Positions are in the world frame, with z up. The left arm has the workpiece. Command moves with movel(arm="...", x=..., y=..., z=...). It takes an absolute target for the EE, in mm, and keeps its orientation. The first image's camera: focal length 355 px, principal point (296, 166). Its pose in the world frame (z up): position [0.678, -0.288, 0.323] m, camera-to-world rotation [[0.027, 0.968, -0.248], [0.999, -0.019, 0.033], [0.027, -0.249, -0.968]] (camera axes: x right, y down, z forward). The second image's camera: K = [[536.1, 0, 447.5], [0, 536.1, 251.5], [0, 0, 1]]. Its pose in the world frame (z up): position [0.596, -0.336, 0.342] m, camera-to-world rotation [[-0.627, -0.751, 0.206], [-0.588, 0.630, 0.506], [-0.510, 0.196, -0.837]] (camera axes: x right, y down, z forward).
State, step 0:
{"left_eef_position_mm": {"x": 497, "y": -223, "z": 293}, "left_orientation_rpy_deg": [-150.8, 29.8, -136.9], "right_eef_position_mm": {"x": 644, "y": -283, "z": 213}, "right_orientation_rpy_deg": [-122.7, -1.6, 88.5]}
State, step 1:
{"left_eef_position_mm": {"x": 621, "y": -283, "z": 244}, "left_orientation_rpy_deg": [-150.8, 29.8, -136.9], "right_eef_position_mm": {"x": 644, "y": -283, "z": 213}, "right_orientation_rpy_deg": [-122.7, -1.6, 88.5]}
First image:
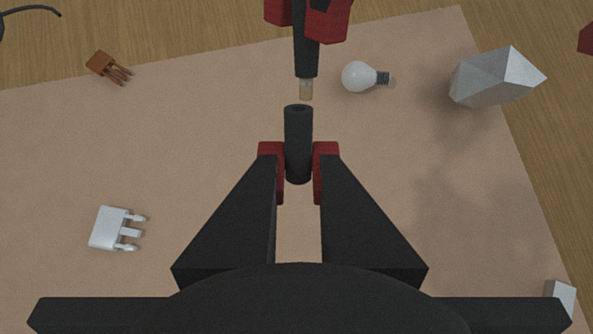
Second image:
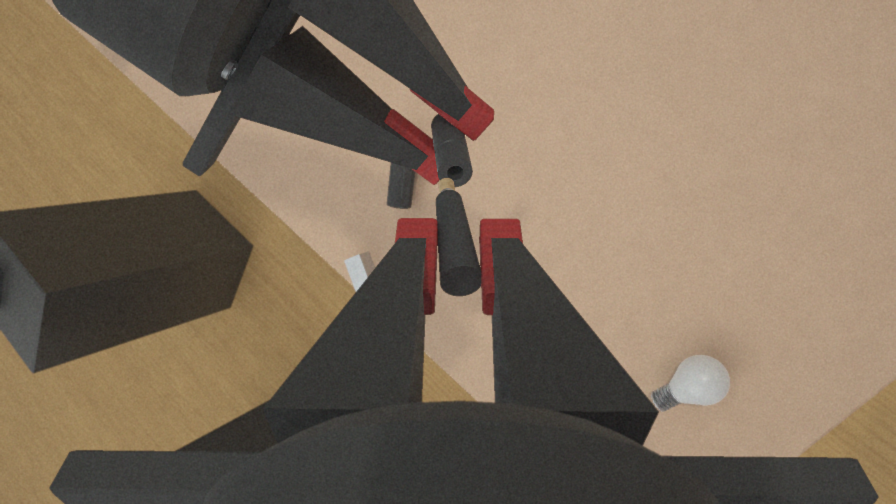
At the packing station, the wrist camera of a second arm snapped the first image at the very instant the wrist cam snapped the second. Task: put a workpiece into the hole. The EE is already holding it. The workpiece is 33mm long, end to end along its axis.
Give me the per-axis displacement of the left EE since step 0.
{"x": 124, "y": -60, "z": -49}

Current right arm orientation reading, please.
[-122.7, -1.6, 88.5]
